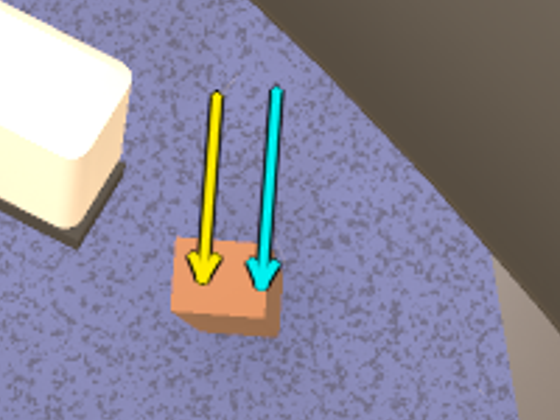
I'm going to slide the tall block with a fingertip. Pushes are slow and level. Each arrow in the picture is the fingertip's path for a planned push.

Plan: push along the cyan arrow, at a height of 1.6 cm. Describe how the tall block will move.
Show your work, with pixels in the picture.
The push goes from [276, 91] to [261, 285].
In the picture, it goes mostly down.
The center of mass is at [231, 291]. Projected to the push's height, it's at [238, 299].
The push's line passes right of the center of mass.
Pushing down, right of the center of mass, turns it clockwise.
Answer: It slides, and turns clockwise by about 20° (seen from above).
